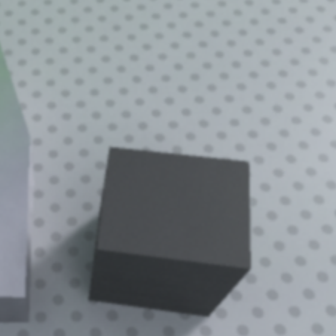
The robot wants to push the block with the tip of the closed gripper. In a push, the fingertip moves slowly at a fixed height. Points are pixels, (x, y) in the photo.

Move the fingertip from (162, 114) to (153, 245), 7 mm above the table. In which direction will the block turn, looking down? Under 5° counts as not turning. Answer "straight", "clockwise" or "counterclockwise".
straight
